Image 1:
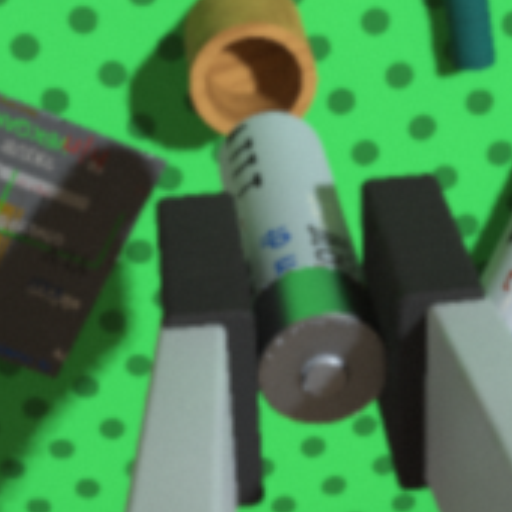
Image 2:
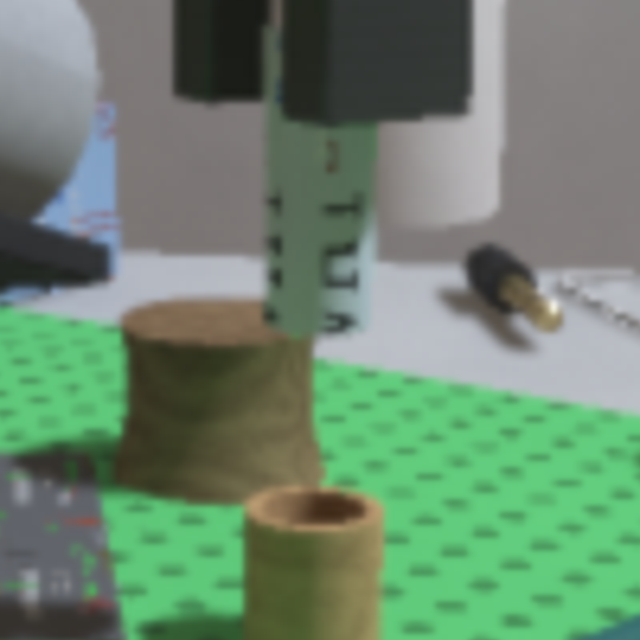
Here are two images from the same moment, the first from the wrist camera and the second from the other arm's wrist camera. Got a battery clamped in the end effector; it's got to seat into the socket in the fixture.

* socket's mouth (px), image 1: x=254, y=82
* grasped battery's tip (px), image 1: x=270, y=159
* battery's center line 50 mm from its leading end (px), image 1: x=324, y=372
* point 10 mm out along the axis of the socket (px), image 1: x=260, y=110
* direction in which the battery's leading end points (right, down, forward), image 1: [-0.04, -0.46, 0.89]
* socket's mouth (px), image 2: x=314, y=507
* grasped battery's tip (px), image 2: x=317, y=324
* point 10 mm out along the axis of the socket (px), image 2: x=315, y=437
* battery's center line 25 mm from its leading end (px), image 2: x=321, y=138
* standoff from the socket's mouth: 25.6 mm
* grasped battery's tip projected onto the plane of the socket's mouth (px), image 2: x=314, y=507
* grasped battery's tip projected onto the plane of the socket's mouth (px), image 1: x=254, y=82
